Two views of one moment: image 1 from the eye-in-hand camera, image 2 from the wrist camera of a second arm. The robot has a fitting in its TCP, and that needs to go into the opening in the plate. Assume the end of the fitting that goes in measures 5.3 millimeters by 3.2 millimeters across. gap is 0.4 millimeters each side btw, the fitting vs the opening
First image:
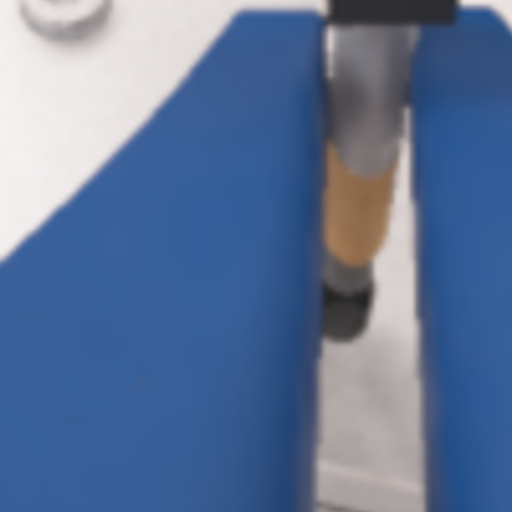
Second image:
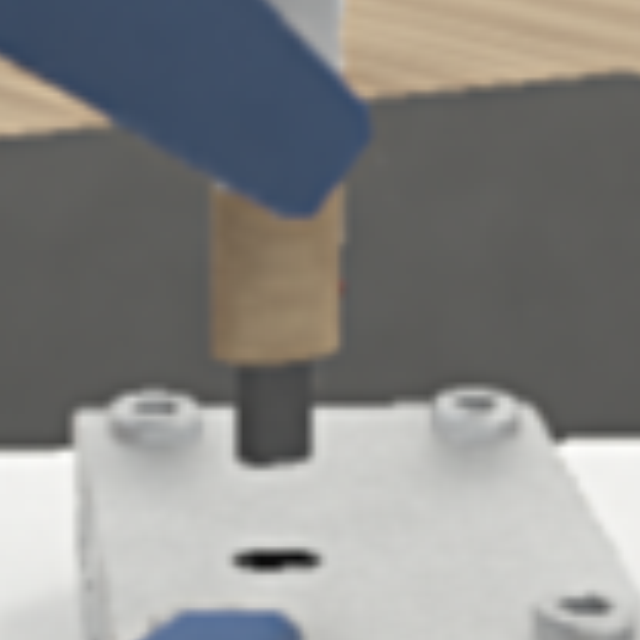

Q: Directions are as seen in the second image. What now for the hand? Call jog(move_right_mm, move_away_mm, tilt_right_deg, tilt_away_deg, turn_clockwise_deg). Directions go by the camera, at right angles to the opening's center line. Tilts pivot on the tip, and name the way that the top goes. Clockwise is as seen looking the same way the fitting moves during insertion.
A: jog(0.3, -0.1, 0, 0, 17)
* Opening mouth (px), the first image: (344, 302)
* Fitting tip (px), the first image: (346, 257)
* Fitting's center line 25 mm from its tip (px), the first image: (371, 50)
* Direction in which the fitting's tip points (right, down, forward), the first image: [-0.08, 0.54, 0.84]
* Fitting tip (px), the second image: (274, 458)
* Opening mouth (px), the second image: (277, 560)
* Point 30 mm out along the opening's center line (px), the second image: (283, 110)
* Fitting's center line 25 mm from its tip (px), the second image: (279, 77)
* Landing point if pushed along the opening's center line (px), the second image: (272, 559)
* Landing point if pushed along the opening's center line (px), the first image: (340, 304)
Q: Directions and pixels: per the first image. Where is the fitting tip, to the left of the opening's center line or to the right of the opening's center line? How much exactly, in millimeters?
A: 0 mm
